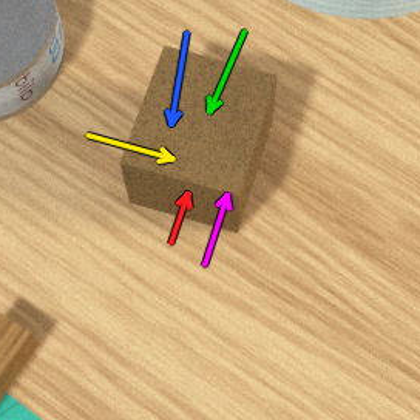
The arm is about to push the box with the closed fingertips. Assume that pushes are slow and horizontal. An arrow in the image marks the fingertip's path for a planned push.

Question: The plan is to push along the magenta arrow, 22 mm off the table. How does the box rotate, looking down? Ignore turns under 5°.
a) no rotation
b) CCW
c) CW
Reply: b
